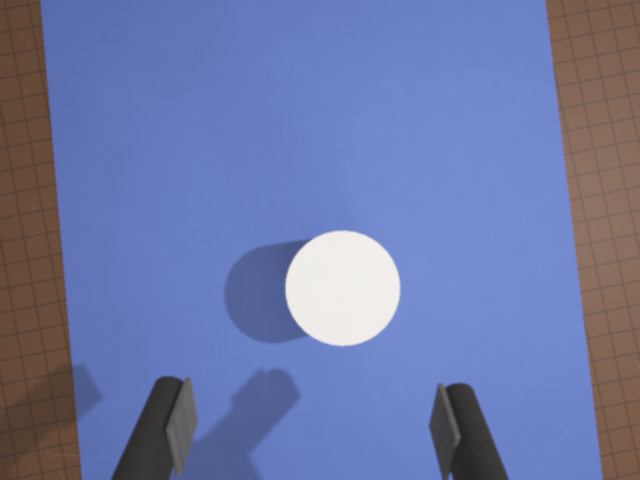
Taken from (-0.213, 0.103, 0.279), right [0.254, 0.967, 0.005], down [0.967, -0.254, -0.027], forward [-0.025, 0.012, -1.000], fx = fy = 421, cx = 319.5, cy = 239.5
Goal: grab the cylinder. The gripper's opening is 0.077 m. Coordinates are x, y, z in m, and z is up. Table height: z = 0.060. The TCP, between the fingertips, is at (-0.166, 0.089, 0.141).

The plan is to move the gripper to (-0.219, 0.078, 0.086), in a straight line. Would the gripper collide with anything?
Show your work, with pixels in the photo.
Path of the gripper's tip: (314, 401) to (262, 252)
Height above the table: 0.081 m to 0.026 m
After 0.046 m, a finger hits the cylinder at (387, 323).
Answer: Yes
